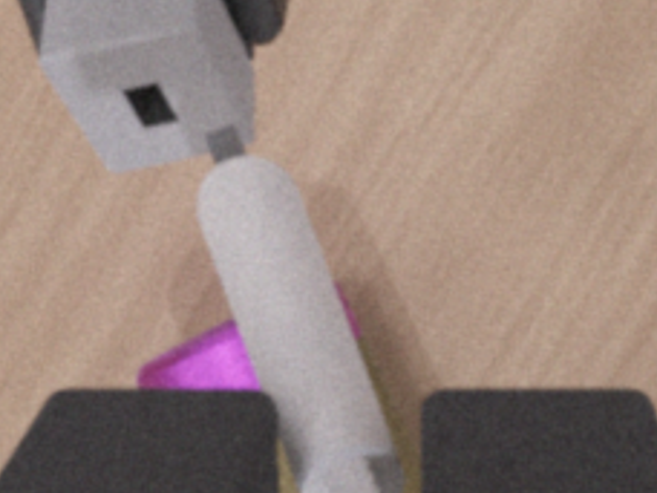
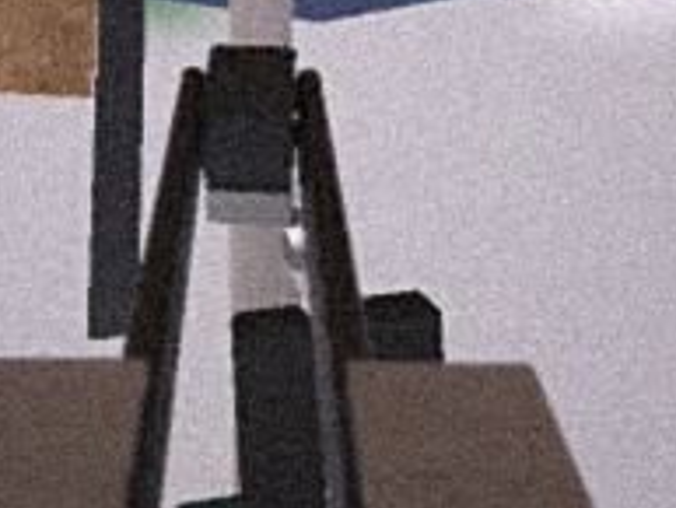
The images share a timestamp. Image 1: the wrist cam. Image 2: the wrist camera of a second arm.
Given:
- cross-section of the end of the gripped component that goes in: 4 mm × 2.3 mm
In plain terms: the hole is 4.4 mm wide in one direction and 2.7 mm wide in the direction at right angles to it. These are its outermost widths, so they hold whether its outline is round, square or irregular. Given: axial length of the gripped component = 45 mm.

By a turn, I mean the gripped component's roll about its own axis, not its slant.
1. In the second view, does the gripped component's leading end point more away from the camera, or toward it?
Toward
